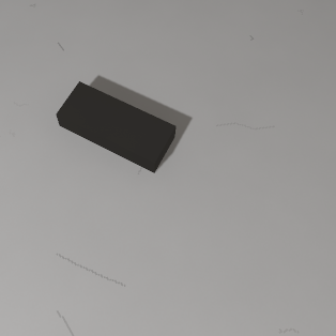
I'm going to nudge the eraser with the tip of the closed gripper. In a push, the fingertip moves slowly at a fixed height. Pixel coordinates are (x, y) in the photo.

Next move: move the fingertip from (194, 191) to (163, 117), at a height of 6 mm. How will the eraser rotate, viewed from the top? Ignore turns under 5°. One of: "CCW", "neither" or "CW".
CCW
